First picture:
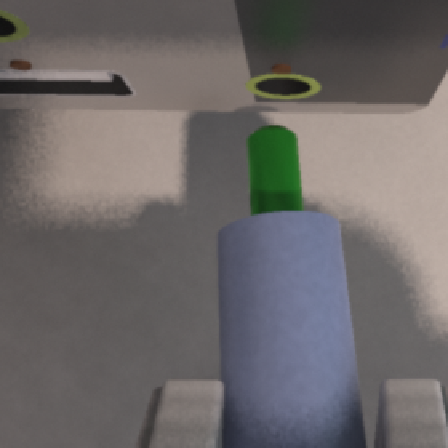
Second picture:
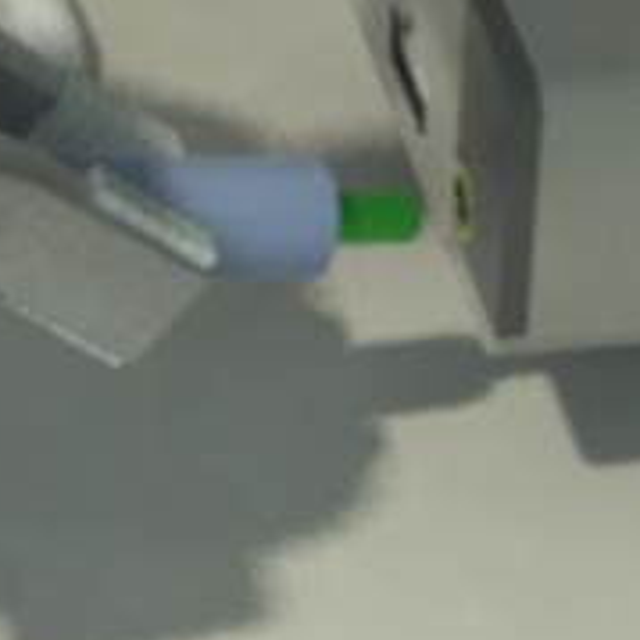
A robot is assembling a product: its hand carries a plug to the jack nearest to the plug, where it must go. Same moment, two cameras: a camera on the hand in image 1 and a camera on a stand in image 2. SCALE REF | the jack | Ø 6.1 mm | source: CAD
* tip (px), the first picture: (271, 132)
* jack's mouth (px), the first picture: (283, 86)
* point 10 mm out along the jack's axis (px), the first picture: (280, 178)
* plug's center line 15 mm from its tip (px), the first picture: (281, 272)
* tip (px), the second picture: (415, 217)
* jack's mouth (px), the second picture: (461, 202)
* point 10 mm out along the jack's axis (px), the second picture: (366, 210)
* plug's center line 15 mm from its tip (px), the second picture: (279, 218)
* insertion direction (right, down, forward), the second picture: [0.96, -0.09, 0.25]
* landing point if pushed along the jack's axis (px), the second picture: (457, 213)
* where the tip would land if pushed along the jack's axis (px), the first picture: (272, 93)
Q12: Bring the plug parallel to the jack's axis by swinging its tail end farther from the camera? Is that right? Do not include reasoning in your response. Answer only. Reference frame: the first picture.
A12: yes
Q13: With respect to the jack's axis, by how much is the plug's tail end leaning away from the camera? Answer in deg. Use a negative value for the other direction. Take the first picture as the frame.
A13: -9.7
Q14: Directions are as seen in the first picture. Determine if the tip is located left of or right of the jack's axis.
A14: left
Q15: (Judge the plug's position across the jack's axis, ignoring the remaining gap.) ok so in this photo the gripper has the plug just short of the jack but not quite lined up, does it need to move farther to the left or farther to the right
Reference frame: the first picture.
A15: farther to the right
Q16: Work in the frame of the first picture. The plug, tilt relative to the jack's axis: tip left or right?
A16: left
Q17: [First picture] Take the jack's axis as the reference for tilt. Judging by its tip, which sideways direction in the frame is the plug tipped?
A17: Left
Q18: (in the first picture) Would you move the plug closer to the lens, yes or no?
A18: Yes
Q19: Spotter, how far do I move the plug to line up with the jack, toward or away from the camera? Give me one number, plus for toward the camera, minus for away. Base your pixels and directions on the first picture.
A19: +2.3 mm
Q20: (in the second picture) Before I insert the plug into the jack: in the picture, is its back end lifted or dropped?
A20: Lifted
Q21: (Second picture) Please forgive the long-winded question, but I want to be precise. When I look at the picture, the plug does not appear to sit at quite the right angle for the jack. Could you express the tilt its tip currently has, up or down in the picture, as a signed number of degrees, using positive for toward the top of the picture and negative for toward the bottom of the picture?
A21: -4.1°
